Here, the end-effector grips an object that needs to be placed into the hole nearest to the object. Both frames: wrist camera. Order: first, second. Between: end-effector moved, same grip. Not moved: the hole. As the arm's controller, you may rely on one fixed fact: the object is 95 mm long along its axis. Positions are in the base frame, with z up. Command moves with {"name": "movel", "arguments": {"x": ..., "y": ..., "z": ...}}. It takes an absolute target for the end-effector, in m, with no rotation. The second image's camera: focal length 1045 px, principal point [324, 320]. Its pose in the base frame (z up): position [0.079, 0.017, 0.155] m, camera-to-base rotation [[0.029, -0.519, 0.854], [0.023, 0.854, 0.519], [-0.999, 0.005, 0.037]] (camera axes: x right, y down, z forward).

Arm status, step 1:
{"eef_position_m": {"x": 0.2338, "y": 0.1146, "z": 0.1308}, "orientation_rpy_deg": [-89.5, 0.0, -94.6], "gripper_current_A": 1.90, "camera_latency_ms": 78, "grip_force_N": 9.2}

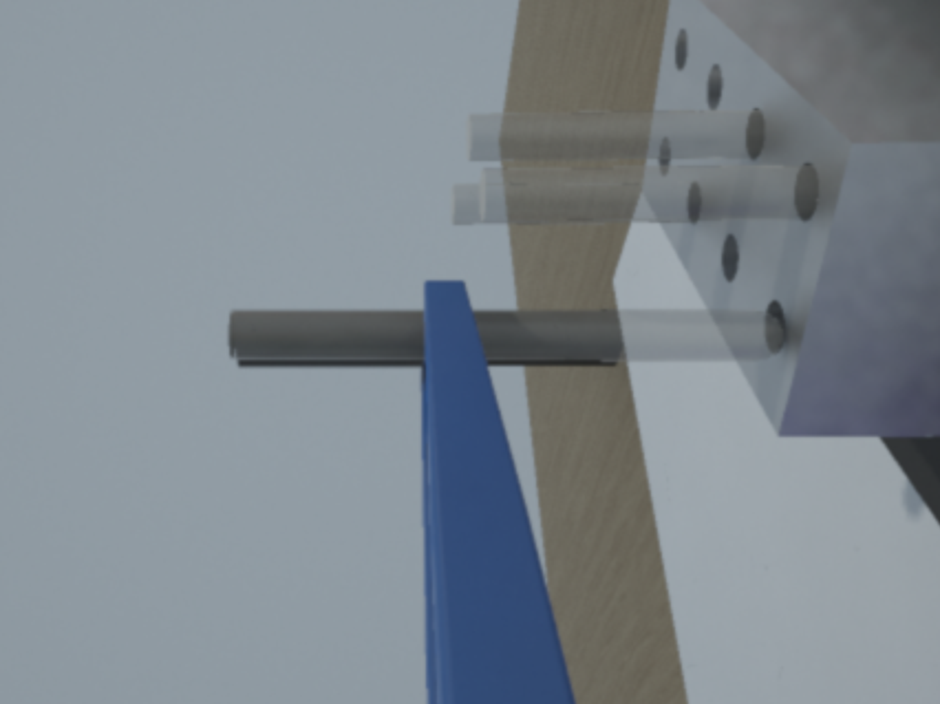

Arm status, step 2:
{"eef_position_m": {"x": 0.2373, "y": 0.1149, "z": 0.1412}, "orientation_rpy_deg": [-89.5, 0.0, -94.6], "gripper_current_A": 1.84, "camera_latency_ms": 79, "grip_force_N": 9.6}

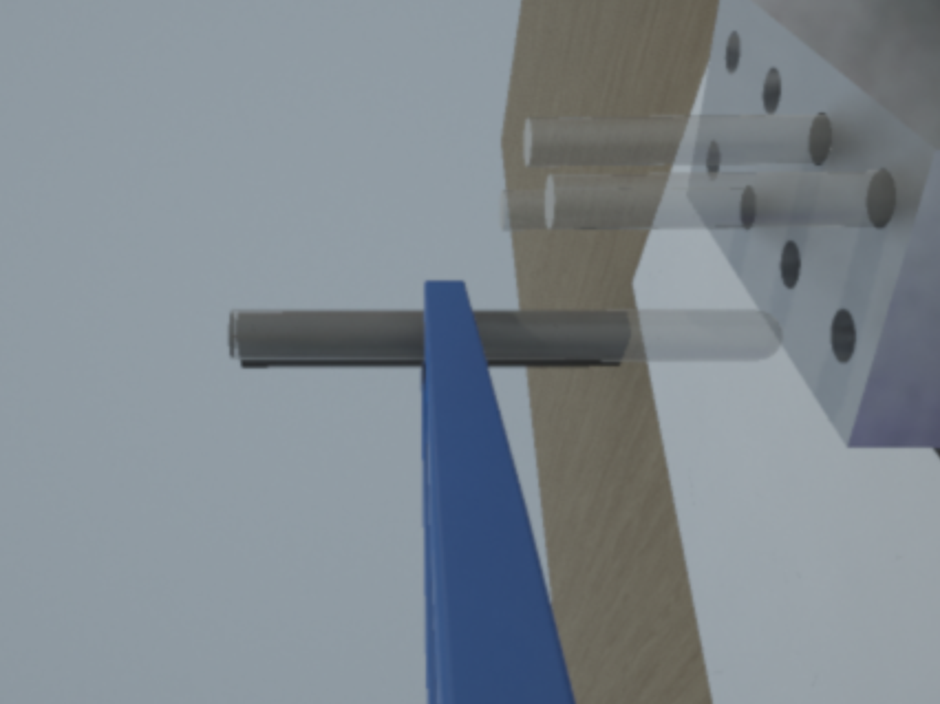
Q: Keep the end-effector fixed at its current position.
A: {"name": "movel", "arguments": {"x": 0.2373, "y": 0.1149, "z": 0.1412}}
